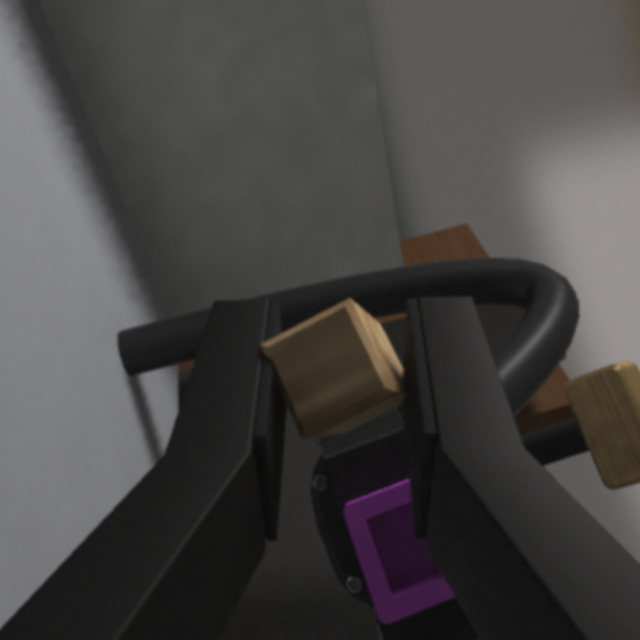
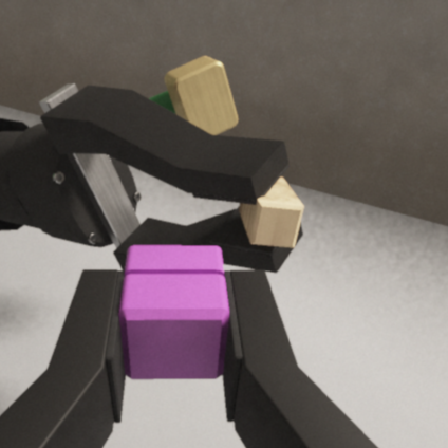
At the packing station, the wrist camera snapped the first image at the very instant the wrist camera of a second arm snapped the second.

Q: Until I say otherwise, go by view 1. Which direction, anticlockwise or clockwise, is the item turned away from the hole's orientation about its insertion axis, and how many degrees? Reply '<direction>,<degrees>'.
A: anticlockwise,5.8

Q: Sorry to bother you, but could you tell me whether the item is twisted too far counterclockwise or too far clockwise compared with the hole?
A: Counterclockwise

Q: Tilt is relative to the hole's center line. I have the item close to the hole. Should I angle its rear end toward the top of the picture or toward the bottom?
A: Top

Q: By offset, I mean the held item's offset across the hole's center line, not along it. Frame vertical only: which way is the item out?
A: Toward the top

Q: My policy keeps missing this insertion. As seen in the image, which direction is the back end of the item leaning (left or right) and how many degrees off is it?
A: Left, 10.6 degrees

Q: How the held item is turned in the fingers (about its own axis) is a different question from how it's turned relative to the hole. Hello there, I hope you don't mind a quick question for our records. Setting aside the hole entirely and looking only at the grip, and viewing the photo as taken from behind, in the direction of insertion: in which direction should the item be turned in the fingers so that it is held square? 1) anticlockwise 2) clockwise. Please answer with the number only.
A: 2

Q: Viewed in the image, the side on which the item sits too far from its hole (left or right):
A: Left
